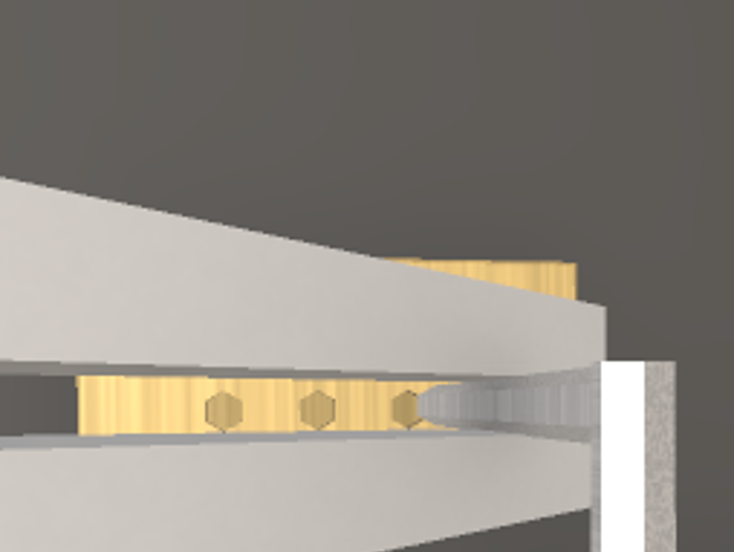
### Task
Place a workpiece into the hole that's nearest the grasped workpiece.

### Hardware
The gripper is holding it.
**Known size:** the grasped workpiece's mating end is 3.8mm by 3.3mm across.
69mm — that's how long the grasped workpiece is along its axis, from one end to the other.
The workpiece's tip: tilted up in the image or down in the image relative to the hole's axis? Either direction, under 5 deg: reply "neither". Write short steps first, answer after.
Tip at (435, 405)
50 mm back along its center line: (548, 405)
If it were straight, that would be at (551, 409)
The difference has a component of 4.4 px up in the image
At about 17.47 px/mm, that's 4.4 / 17.47 = 0.3 mm
Its tail end leans asin(0.3 / 50) = 0° that way
So: neither
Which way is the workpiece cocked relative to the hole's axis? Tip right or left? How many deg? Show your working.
Tip at (435, 405)
50 mm back along its center line: (548, 405)
If it were straight, that would be at (551, 409)
The difference has a component of 3.4 px left
At about 17.08 px/mm, that's 3.4 / 17.08 = 0.2 mm
Its tail end leans asin(0.2 / 50) = 0° that way
So: 0 deg
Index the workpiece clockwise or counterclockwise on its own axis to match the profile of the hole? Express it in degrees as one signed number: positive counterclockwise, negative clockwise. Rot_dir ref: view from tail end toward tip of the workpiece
1
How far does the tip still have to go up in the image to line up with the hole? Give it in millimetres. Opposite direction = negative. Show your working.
Tip at (435, 405), hole at (408, 409)
Gap along the axis ≈ 30.7 mm
Pushed straight in, it lands at (400, 404)
Its miss has a component of 5.2 px up in the image
Scale that way ≈ 8.56 px/mm
Offset = 5.2 / 8.56 = 0.6 mm
So: -0.6
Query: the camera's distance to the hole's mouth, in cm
15.5 cm
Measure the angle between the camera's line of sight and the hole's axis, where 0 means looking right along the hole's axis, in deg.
6 deg
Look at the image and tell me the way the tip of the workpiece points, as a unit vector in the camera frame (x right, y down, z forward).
[-0.27, 0.00, 0.96]
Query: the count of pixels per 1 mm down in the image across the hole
8.5
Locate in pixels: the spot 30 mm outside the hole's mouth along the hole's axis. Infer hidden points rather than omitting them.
(444, 411)
